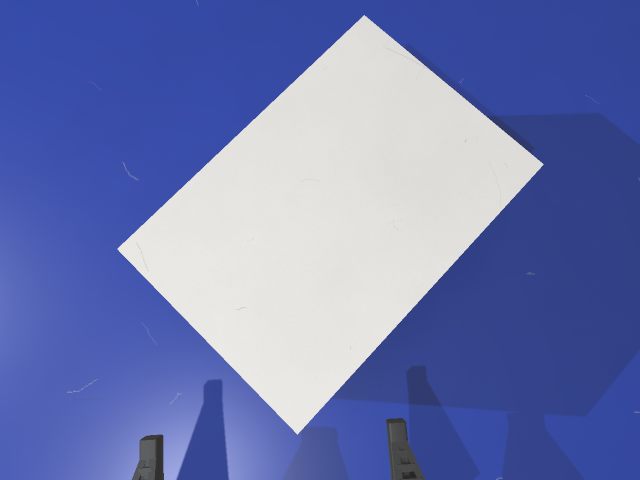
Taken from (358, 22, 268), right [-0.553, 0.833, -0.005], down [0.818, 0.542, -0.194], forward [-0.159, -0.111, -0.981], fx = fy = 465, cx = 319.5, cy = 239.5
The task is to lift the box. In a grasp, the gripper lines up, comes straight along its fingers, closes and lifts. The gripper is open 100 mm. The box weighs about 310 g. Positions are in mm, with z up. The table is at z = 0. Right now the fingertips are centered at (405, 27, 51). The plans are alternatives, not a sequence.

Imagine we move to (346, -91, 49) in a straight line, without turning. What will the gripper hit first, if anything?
The box

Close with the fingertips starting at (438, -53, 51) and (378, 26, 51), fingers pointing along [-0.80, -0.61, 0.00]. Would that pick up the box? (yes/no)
no
